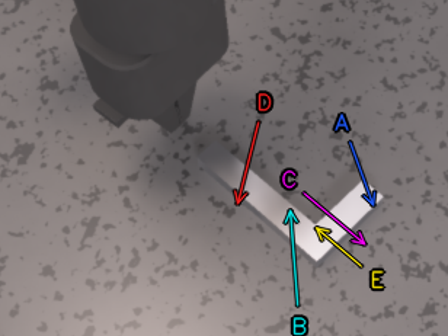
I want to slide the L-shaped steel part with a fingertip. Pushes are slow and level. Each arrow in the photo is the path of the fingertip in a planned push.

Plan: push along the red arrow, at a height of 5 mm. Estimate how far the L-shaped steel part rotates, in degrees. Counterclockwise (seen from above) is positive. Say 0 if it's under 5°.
28
